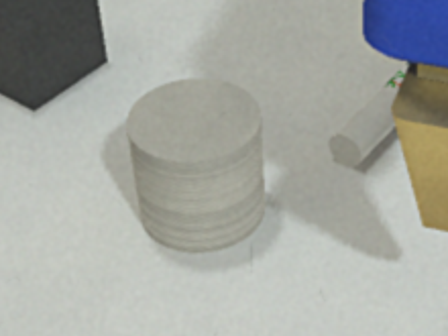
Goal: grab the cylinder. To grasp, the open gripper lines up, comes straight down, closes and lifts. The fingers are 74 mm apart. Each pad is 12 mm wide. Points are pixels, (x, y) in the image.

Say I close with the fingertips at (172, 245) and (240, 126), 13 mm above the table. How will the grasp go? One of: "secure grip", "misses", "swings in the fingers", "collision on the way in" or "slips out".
secure grip
